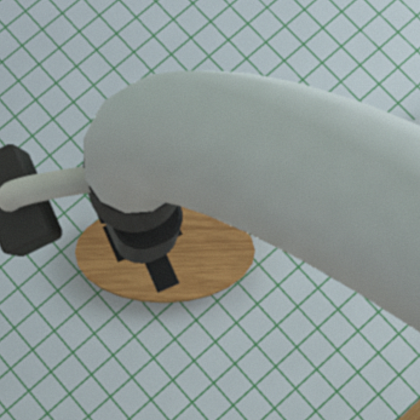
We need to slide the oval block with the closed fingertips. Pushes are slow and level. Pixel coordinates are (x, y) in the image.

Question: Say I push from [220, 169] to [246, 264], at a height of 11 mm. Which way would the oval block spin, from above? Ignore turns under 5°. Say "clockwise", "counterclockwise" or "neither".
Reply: clockwise
